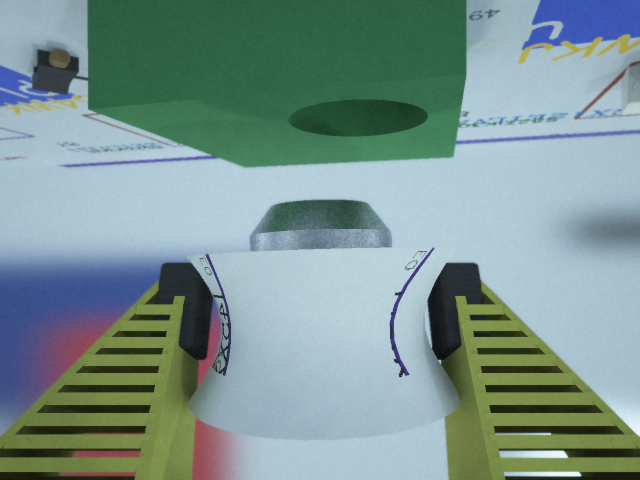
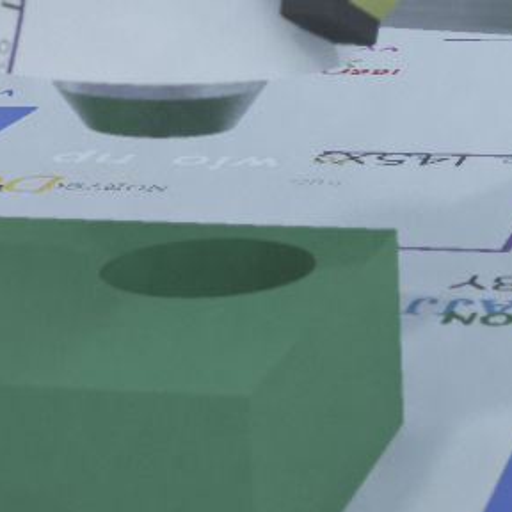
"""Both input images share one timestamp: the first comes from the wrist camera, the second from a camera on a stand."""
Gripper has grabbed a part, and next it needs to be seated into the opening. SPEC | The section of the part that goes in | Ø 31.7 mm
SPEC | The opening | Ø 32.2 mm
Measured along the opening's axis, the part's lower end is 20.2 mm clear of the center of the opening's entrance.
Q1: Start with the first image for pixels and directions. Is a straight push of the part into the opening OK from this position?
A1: No. Swing the part's tail end 3 deg away from the viewer, pivoting on its leading end. Move the part 9 mm to the right and 3 mm away from the viewer. Then push it straight in.
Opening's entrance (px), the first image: (357,120)
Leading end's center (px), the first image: (319,206)
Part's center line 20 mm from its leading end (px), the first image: (322,295)
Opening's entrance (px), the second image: (208,266)
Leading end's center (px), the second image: (161,124)
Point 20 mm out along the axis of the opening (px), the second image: (200,134)
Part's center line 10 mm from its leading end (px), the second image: (159,56)
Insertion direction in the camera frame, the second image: [0.03, 0.94, 0.34]
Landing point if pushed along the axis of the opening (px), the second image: (170,255)
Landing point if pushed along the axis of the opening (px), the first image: (319,117)
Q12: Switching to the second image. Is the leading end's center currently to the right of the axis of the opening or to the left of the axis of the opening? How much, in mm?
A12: 6 mm left
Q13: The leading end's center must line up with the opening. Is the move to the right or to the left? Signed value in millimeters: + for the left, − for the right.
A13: -6
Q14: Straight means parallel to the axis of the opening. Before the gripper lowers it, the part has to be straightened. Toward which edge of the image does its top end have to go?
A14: Left
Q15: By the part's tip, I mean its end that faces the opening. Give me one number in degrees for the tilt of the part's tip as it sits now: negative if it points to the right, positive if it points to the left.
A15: +3°
